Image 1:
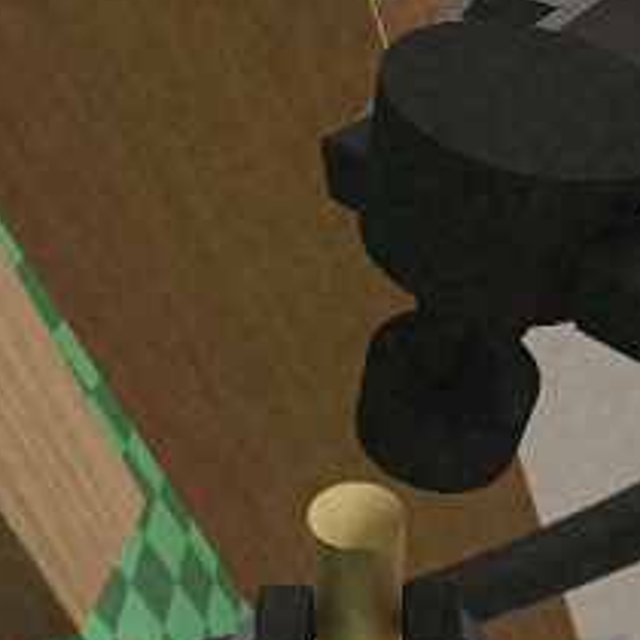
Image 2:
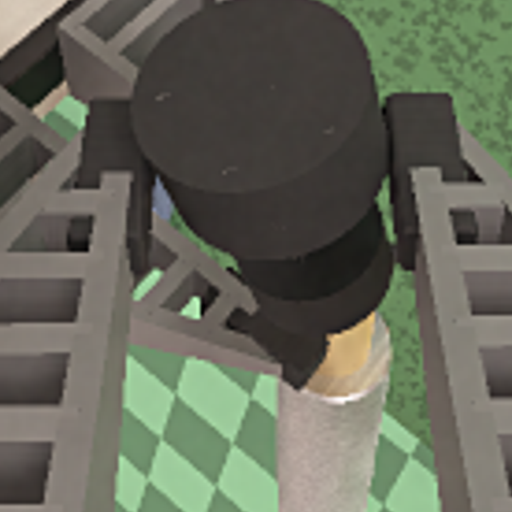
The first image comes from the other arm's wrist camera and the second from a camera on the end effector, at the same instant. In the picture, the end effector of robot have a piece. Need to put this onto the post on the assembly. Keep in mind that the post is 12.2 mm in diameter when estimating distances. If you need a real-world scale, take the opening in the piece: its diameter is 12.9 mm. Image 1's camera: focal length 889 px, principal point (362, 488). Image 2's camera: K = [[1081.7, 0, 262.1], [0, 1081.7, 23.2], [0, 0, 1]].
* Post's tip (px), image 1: (356, 514)
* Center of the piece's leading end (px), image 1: (435, 431)
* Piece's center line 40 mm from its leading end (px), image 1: (528, 111)
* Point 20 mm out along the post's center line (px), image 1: (355, 382)
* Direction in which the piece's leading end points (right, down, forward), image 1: [-0.13, 0.63, 0.77]
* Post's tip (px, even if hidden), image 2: (341, 248)
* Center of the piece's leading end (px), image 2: (320, 268)
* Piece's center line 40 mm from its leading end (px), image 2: (252, 94)
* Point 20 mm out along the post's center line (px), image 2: (347, 173)
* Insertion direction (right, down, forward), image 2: [0.02, 0.66, 0.75]
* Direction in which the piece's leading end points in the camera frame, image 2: [0.22, 0.63, 0.74]
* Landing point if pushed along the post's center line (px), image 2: (319, 306)
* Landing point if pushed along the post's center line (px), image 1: (431, 499)

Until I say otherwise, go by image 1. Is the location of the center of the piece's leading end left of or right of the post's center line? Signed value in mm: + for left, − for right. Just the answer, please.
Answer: -9.4

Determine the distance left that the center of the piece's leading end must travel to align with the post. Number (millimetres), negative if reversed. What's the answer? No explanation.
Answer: 9.4

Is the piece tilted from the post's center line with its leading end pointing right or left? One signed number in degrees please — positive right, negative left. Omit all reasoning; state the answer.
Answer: -8

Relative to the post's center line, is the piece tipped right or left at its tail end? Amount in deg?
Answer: Right, 8°

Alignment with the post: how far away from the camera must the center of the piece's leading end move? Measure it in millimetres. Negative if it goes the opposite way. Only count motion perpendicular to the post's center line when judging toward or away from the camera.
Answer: -3.2

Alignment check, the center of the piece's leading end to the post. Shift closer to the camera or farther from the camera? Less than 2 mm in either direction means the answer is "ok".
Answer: Closer

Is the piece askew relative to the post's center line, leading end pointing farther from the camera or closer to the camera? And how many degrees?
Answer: Farther, 9°

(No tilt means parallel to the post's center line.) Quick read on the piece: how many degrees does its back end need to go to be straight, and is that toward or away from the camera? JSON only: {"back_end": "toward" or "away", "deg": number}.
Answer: {"back_end": "away", "deg": 9}

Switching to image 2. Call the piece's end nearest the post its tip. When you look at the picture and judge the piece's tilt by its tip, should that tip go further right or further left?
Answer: The tip should go further left.

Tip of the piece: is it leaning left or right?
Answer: Right.

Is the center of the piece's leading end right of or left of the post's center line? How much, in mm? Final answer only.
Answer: Left, 2.7 mm
